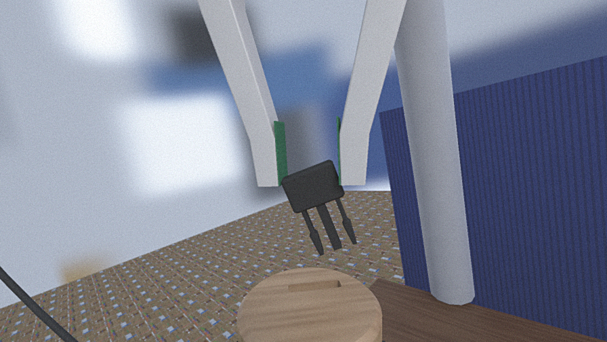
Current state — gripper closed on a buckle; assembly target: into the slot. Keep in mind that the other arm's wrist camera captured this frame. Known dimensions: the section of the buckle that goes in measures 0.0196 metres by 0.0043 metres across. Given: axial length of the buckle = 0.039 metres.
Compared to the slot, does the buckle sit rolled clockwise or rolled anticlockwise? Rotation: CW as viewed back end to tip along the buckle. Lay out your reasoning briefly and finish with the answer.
Across its tip, its midline runs from (319, 253) to (356, 241)
Matched to the slot, that would run from (320, 255) to (355, 239)
So it's rolled about 12° clockwise
Answer: clockwise

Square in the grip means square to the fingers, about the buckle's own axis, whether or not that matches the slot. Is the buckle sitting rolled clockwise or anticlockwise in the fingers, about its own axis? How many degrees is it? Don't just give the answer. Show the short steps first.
Across its tip, its midline runs from (319, 253) to (356, 241)
Square in the fingers, that would run from (320, 251) to (356, 242)
So it's rolled about 10° anticlockwise
Answer: 10° anticlockwise

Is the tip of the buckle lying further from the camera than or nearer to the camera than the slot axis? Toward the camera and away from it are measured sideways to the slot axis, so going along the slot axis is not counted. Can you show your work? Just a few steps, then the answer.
Tip at (338, 247), slot at (314, 285)
Gap along the axis ≈ 7.1 mm
Pushed straight in, it lands at (338, 262)
Its miss has a component of 23.8 px further from the camera
Scale that way ≈ 1.23 px/mm
Offset = 23.8 / 1.23 = 19.3 mm
Answer: further

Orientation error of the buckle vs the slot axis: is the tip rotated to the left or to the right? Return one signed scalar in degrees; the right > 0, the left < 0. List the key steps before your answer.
Tip at (338, 247)
30 mm back along its center line: (313, 188)
If it were straight, that would be at (337, 182)
The difference has a component of 23.5 px to the left
At about 2.3 px/mm, that's 23.5 / 2.3 = 10.2 mm
Its back end leans asin(10.2 / 30) = 20° that way, so its tip points to the right
Answer: 20

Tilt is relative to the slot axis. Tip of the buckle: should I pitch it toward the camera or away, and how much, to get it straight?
Toward, 8°
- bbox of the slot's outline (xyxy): [287, 279, 342, 292]
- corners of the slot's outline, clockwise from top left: (287, 285), (338, 279), (342, 286), (288, 292)
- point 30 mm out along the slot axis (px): (312, 209)
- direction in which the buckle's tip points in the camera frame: [0.38, 0.91, 0.19]
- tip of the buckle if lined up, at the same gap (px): (314, 268)
